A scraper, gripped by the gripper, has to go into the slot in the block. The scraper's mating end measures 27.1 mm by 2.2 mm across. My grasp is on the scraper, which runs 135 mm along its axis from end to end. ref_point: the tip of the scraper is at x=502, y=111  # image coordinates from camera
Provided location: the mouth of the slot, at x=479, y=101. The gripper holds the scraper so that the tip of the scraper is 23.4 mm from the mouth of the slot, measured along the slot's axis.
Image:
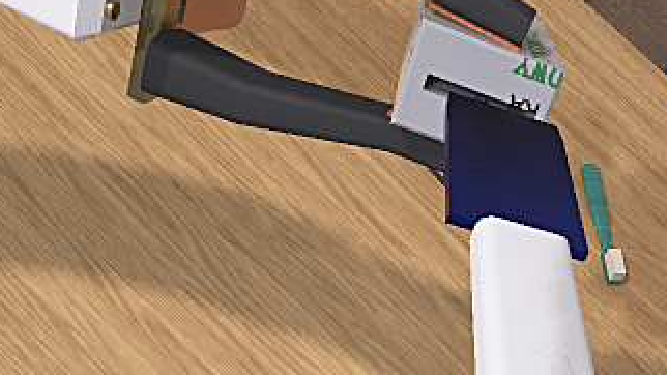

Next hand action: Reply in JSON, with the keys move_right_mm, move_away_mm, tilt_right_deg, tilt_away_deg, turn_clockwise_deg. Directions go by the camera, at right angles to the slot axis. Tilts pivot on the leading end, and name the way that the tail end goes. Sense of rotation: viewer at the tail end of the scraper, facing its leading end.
{"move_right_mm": -5.2, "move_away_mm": 3.7, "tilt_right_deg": 1, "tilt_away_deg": -9, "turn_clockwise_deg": 1}
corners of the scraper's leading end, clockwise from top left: x=448, y=91, x=556, y=126, x=554, y=130, x=447, y=95
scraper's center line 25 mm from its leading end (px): x=509, y=168
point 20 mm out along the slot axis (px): x=482, y=126
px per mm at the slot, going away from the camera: 4.0
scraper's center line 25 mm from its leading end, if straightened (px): x=510, y=149
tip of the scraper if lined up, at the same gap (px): x=482, y=131
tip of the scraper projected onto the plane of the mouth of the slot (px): x=497, y=82
